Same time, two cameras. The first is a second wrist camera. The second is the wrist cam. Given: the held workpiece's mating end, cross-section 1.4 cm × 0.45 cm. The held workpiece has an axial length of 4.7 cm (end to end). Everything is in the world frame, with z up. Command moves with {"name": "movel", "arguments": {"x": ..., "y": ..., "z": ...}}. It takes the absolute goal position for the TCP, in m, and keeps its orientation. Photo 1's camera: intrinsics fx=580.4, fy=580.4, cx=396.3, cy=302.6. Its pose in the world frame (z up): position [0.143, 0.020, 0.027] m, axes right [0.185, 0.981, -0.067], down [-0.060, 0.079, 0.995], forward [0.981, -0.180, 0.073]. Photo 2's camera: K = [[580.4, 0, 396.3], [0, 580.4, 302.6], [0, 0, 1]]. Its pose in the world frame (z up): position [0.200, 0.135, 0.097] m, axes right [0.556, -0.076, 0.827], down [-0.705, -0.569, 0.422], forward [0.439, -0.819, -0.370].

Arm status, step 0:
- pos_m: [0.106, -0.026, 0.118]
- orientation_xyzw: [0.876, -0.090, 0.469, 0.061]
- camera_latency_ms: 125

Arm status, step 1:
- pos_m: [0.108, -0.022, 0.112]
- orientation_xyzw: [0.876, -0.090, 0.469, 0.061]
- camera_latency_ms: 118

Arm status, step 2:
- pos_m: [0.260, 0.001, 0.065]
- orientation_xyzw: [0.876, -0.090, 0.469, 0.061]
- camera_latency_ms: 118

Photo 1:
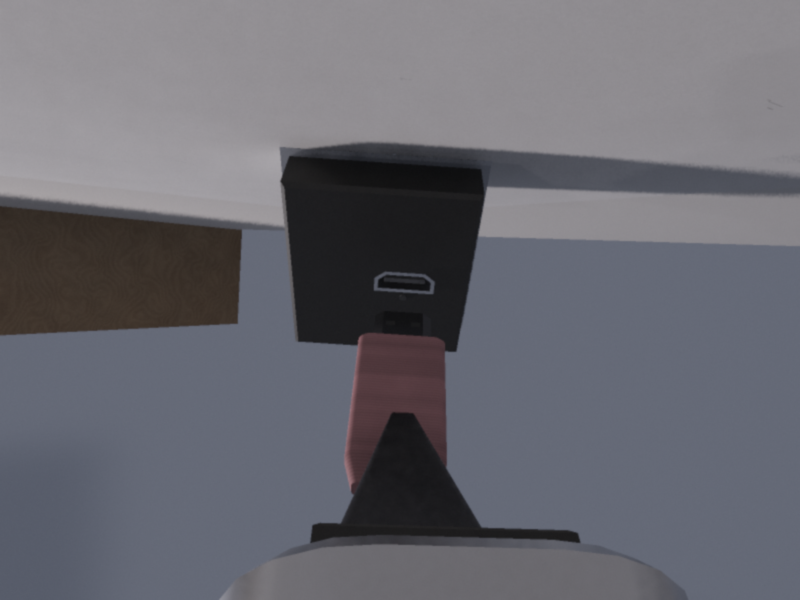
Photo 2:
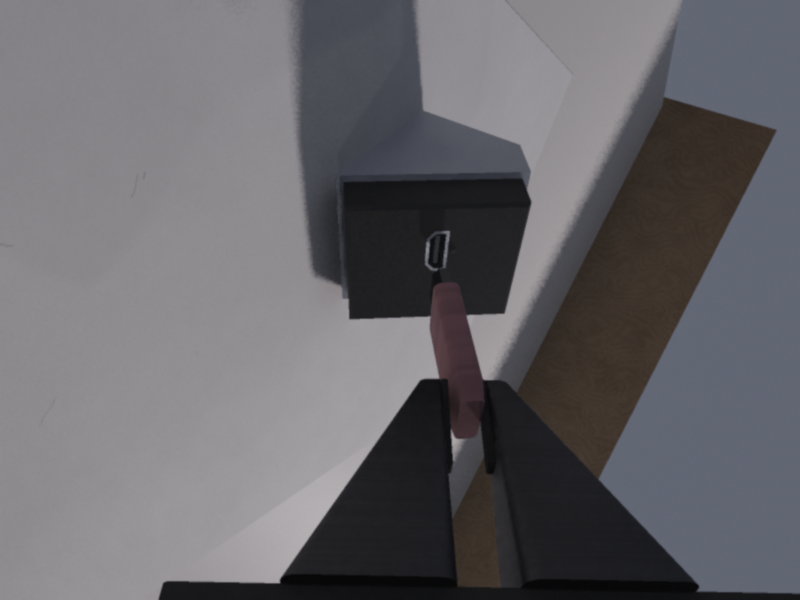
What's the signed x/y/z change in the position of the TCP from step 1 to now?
[0.152, 0.023, -0.047]

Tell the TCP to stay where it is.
{"name": "movel", "arguments": {"x": 0.260, "y": 0.001, "z": 0.065}}

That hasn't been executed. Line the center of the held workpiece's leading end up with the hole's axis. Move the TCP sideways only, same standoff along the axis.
{"name": "movel", "arguments": {"x": 0.261, "y": 0.001, "z": 0.066}}
